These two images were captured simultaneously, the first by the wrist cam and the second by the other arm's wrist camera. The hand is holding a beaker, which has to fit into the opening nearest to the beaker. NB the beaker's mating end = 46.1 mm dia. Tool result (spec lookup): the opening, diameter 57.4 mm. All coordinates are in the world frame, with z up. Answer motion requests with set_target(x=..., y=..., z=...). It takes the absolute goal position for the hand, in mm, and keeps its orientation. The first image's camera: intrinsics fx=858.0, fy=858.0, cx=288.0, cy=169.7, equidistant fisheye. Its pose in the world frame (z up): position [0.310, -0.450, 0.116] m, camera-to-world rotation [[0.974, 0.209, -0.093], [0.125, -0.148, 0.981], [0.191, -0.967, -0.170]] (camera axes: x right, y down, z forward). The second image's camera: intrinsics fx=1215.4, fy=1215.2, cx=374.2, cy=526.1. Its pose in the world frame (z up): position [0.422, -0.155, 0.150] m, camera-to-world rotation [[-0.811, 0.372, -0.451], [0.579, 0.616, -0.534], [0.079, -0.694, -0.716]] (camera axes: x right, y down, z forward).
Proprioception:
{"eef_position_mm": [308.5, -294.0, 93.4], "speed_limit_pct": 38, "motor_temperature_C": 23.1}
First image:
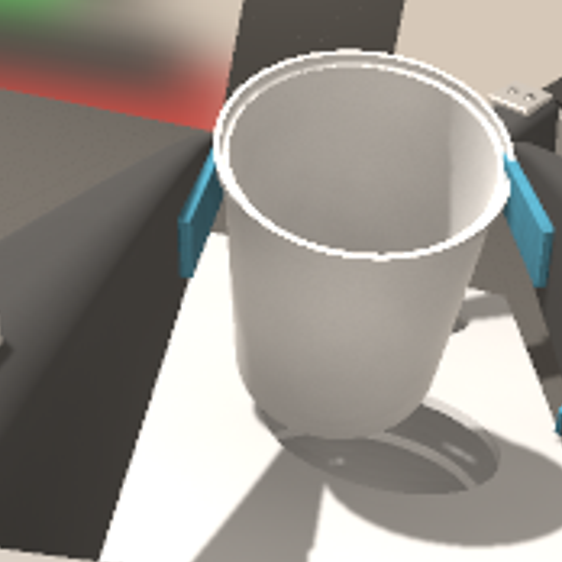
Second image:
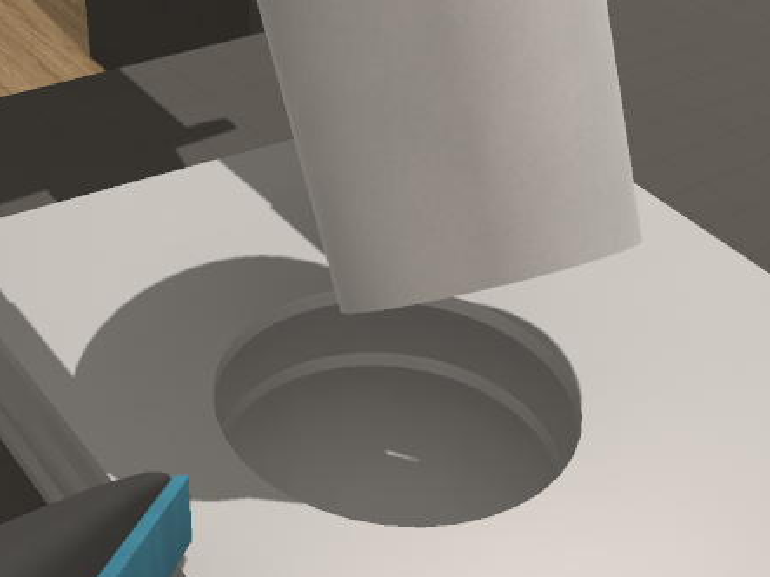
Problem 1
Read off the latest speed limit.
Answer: 38%

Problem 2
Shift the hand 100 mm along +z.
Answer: set_target(x=308.5, y=-294.0, z=193.4)
